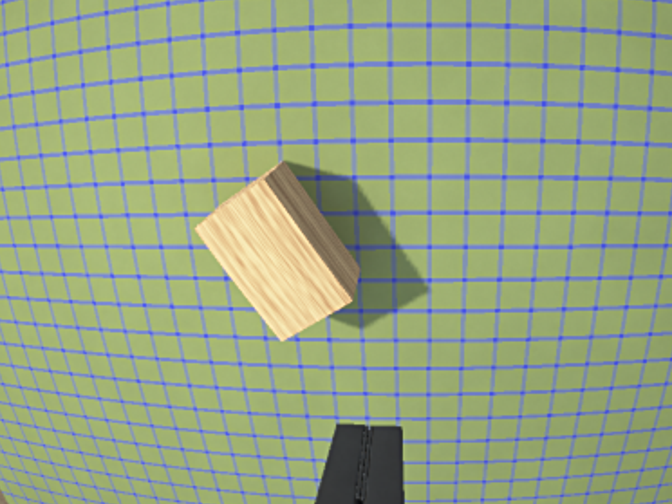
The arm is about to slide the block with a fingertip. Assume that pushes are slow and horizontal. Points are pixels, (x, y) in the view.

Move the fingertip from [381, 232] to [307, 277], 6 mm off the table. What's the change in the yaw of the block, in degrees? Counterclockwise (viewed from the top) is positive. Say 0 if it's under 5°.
-44
